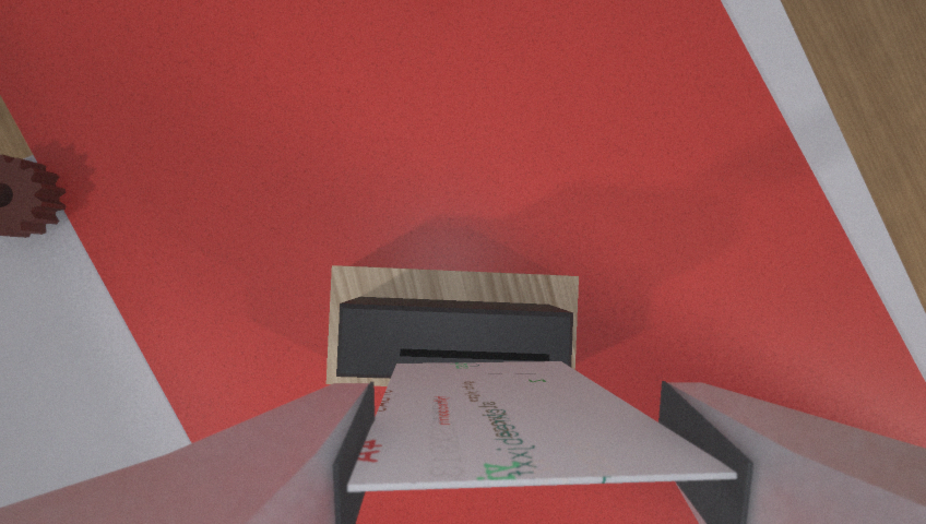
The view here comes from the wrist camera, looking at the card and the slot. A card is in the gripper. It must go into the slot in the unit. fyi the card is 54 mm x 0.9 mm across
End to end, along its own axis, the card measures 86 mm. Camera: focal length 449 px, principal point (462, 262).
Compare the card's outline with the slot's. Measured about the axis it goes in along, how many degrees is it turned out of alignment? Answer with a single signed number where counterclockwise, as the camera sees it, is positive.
+2 degrees

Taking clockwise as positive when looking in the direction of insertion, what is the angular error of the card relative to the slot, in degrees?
-2°

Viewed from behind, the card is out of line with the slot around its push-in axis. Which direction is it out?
Counterclockwise

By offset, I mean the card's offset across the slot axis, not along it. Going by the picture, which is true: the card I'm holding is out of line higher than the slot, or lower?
higher

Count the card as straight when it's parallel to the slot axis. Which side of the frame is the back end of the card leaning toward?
Right

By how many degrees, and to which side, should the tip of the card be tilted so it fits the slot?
2° to the right
